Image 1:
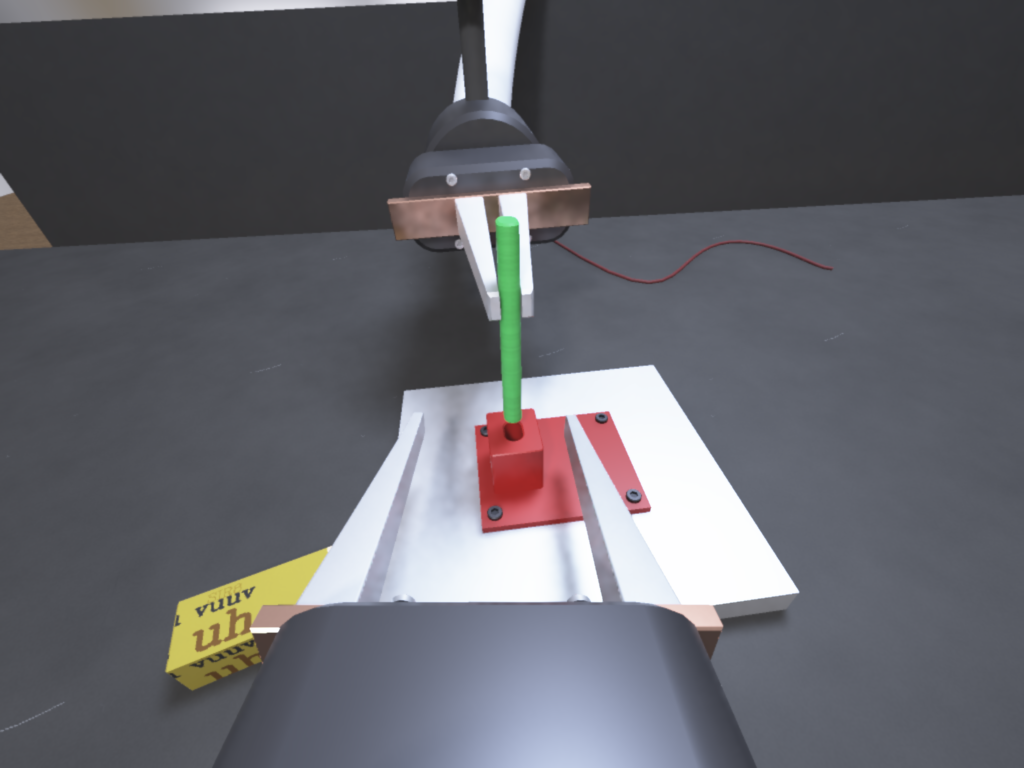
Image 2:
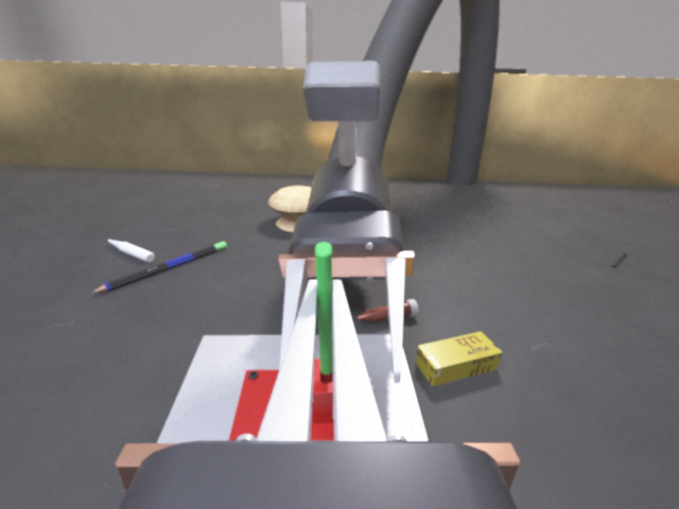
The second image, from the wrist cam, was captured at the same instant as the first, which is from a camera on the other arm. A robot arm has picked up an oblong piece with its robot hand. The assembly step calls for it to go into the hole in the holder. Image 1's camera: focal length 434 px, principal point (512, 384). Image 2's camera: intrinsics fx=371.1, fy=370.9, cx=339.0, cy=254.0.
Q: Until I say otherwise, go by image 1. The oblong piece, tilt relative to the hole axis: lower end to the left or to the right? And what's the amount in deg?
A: 1.2 degrees left
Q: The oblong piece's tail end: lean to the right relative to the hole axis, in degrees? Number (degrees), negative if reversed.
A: 1.2
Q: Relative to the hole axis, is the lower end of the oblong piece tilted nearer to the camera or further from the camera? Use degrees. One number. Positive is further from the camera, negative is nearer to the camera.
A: -4.9
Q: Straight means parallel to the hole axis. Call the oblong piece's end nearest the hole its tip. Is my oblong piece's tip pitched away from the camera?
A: No.
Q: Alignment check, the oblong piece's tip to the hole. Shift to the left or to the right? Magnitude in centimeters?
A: 0.0 cm
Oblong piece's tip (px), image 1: (512, 415)
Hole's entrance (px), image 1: (513, 430)
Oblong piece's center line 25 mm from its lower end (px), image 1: (511, 359)
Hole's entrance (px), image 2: (326, 374)
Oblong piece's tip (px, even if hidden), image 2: (326, 366)
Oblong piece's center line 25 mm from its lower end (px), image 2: (325, 331)
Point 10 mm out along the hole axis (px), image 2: (326, 360)
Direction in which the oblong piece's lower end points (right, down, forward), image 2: [0.00, 0.84, 0.54]
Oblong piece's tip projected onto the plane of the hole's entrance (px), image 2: (326, 376)
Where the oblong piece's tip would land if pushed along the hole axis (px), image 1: (513, 428)
